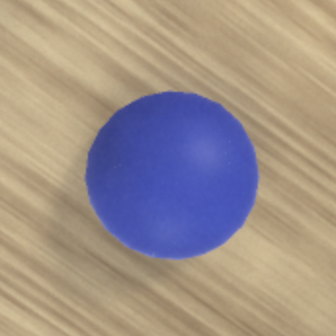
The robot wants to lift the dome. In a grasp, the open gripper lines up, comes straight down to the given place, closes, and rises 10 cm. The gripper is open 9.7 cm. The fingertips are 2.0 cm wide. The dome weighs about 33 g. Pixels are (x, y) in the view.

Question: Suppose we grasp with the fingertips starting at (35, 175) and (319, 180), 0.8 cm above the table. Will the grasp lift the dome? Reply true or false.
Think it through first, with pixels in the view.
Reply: Way in: clear.
The fingers overlap it by 2.2 cm from their tips.
Width at the pads: 5.6 cm
Once gripped, the pads press on it about 15° from head-on.
Weight: about 33 g
Center of mass: (176, 184), 0.1 cm horizontally from the middle of where it's gripped
The pads can hold that.
Answer: true
